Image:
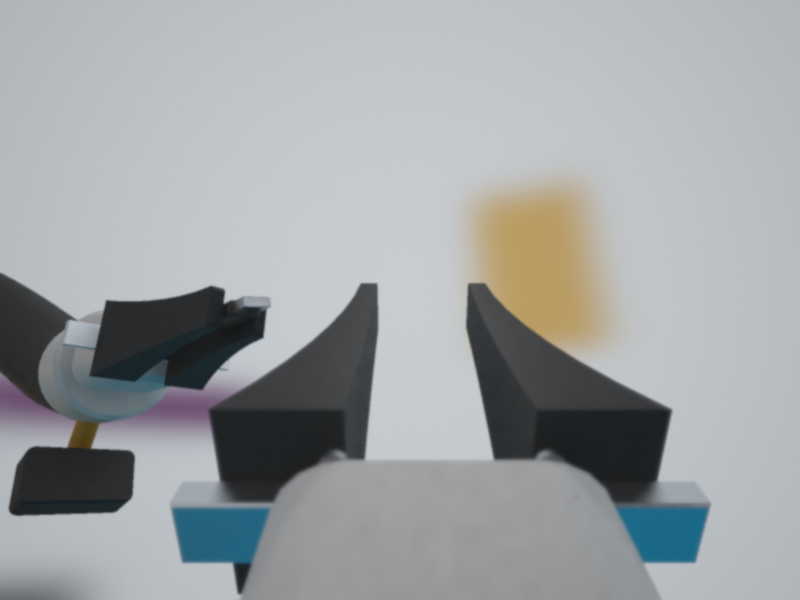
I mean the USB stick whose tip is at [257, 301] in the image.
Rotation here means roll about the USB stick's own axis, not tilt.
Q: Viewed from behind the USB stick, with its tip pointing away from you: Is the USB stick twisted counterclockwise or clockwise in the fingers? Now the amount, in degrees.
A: 12.1° clockwise

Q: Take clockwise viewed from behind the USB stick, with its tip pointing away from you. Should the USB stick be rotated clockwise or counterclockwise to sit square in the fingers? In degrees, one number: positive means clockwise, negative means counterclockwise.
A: -12.1

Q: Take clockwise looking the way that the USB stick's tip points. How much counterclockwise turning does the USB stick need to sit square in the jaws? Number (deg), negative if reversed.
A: +12.1

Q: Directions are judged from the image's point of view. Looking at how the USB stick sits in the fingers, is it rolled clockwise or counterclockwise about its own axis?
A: counterclockwise
